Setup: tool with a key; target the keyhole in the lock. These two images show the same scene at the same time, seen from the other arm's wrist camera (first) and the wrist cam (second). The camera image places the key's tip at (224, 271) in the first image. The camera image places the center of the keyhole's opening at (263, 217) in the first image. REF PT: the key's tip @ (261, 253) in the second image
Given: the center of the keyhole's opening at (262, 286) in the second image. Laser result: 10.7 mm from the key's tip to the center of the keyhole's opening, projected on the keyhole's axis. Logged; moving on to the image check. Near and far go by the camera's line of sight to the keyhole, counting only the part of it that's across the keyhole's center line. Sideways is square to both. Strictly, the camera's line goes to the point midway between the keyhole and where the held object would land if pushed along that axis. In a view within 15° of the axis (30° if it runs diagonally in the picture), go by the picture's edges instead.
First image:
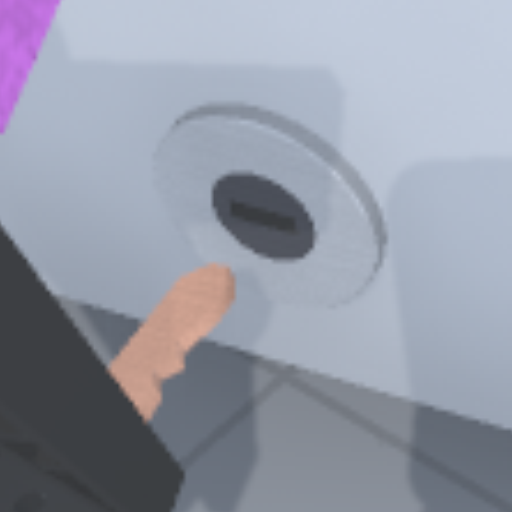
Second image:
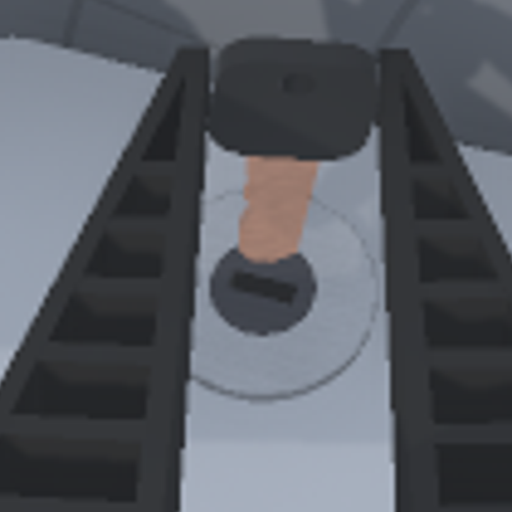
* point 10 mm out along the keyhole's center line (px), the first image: (226, 268)
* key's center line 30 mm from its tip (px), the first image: (86, 449)
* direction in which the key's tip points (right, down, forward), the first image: [0.42, -0.74, 0.53]
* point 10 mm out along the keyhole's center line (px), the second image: (261, 255)
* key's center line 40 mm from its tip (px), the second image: (299, 72)
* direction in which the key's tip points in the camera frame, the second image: [-0.11, 0.70, 0.71]
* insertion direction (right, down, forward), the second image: [0.01, 0.66, 0.76]
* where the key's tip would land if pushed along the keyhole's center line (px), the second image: (262, 287)
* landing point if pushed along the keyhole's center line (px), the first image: (263, 216)
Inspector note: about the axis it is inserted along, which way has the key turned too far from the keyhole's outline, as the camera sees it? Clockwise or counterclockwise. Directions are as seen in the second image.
counterclockwise
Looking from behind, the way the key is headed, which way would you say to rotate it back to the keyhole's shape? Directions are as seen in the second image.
Clockwise.
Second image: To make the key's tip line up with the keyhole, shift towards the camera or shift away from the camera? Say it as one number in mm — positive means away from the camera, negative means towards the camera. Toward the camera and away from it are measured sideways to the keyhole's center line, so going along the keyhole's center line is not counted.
0.2
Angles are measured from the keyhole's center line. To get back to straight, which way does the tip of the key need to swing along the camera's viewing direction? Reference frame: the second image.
Away from the camera
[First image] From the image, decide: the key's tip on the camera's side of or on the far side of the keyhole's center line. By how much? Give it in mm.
camera's side, 0.1 mm
